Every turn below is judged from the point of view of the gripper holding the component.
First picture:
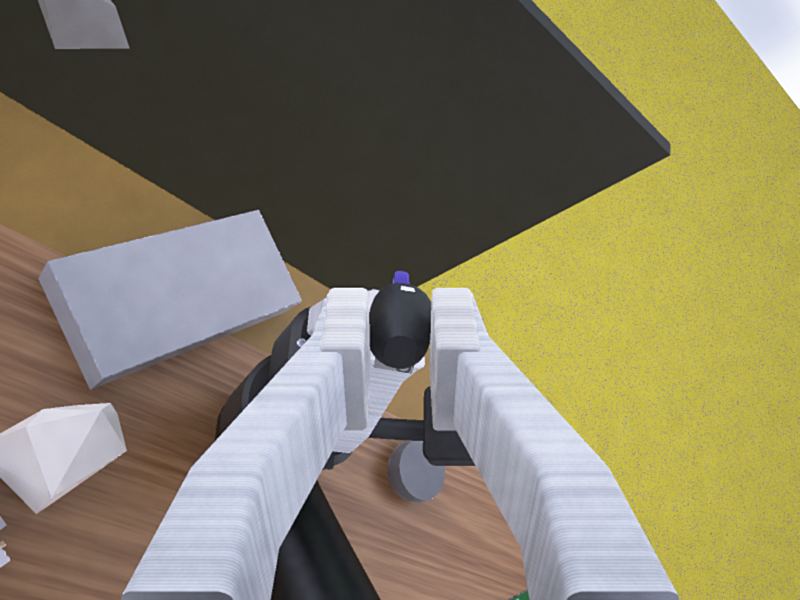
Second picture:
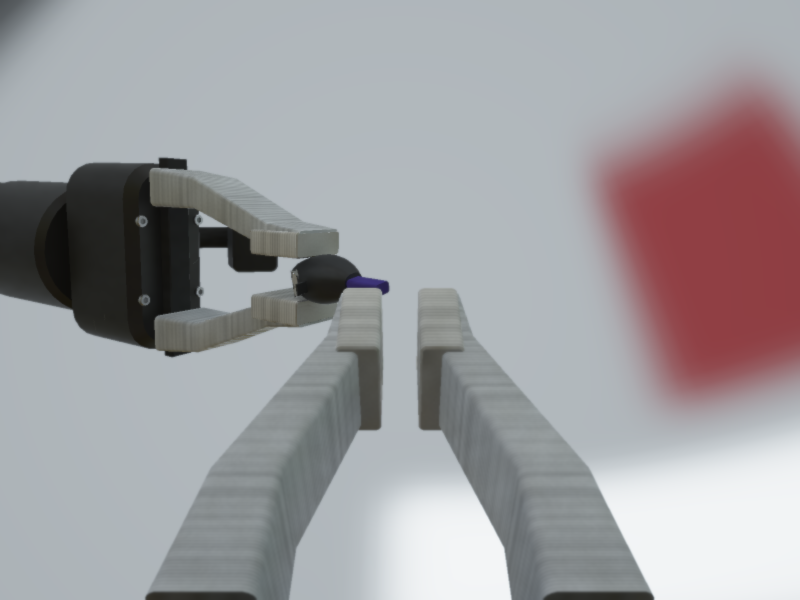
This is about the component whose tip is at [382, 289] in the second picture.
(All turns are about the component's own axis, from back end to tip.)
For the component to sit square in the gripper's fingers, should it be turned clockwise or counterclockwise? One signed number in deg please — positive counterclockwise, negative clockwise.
11

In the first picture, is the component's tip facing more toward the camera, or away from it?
Away

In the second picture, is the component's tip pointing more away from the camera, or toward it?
Toward
